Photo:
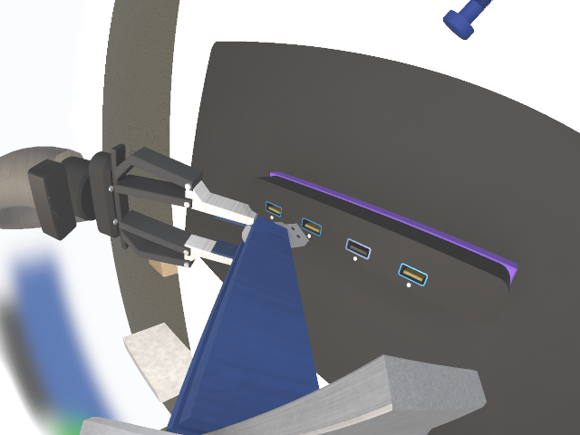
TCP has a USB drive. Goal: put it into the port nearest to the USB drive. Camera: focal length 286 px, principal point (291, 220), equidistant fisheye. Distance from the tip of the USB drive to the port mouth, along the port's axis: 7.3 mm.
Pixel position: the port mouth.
(311, 226)

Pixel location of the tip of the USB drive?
(300, 234)

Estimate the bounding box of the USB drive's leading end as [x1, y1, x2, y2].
[292, 223, 309, 246]

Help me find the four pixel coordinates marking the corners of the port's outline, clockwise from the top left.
(303, 218), (321, 226), (319, 235), (301, 227)

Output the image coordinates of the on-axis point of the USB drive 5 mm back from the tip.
(294, 235)

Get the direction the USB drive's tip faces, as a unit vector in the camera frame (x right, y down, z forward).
[0.70, -0.04, 0.72]

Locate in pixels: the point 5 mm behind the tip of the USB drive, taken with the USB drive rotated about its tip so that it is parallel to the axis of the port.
(294, 236)

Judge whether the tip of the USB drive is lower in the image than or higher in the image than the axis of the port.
lower

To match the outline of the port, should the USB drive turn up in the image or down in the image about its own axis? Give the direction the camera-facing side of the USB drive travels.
up

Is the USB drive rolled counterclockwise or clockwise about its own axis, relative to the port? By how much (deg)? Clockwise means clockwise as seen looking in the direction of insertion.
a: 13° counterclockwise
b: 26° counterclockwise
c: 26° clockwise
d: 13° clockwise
c

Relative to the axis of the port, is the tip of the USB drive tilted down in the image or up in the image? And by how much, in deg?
down, 7°

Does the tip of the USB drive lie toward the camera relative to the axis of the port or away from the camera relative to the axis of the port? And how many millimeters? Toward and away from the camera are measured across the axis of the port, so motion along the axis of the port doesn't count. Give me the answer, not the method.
away, 2.0 mm

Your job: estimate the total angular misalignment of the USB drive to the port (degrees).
8°
